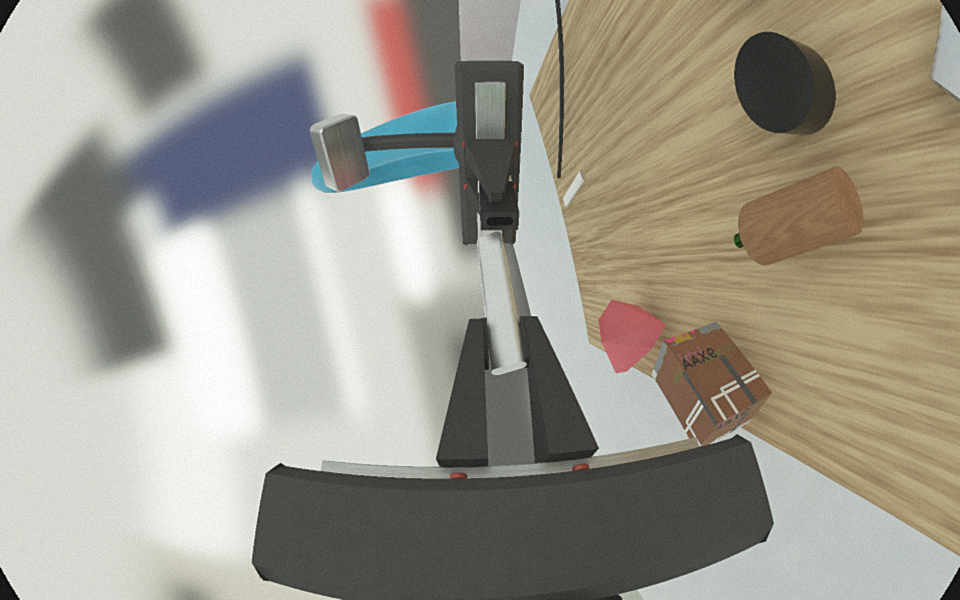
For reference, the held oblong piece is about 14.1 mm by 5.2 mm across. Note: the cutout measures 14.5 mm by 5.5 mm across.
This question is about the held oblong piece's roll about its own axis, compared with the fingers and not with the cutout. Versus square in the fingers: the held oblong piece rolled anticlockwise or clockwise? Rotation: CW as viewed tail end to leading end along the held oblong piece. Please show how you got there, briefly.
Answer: Across its leading end, its midline runs from (477, 243) to (500, 233)
Square in the fingers, that would run from (476, 239) to (501, 237)
So it's rolled about 23° anticlockwise
Answer: Anticlockwise
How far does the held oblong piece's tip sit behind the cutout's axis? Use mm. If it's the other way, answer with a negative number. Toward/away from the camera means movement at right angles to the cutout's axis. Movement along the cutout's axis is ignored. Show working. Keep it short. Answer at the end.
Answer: Leading end at (489, 238), cutout at (499, 221)
Gap along the axis ≈ 4.0 mm
Pushed straight in, it lands at (488, 234)
Its miss has a component of 11.5 px away from the viewer
Scale that way ≈ 1.55 px/mm
Offset = 11.5 / 1.55 = 7.4 mm
Answer: 7.4
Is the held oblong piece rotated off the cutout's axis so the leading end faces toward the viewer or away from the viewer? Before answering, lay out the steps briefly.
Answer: If it were straight, the held oblong piece would be seen about 35° from end-on
It's seen about 39° from end-on
Its tail end leans 39 - 35 = 4° away from the viewer, so its leading end points toward the viewer
Answer: Toward
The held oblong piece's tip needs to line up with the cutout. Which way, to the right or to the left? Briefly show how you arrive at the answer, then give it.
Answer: Leading end at (489, 238), cutout at (499, 221)
Gap along the axis ≈ 4.0 mm
Pushed straight in, it lands at (488, 234)
Its miss has a component of 12.6 px to the left
Scale that way ≈ 1.85 px/mm
Offset = 12.6 / 1.85 = 6.8 mm
Answer: Right
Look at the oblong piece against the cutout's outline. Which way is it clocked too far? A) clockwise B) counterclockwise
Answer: B
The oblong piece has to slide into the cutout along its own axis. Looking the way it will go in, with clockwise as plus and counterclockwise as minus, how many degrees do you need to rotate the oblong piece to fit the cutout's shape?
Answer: +24°
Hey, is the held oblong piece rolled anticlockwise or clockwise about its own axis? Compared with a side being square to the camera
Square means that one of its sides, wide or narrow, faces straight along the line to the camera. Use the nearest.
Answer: Anticlockwise
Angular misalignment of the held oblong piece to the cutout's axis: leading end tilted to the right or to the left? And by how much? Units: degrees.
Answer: 2° left
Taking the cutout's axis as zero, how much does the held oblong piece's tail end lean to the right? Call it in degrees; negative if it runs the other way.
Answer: 2
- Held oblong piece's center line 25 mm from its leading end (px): (494, 270)
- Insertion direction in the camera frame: [-0.03, -0.70, 0.71]
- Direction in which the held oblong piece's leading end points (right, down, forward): [-0.08, -0.75, 0.66]
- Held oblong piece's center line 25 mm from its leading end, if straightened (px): (491, 267)
